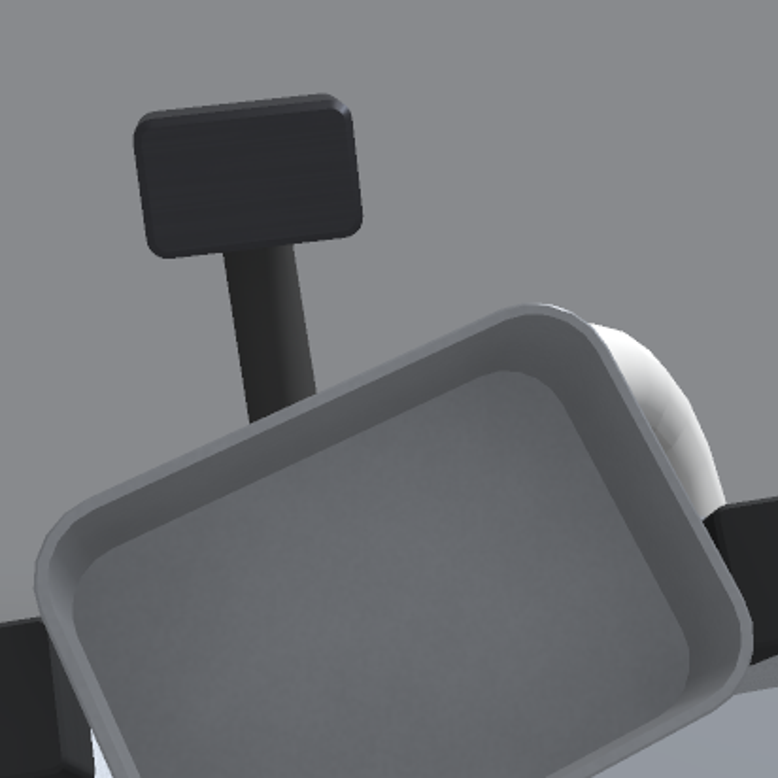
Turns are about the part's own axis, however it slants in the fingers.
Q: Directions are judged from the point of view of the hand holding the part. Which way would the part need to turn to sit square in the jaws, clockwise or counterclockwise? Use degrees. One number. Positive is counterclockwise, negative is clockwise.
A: +17
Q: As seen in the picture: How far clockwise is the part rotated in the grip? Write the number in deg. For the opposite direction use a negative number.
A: -17
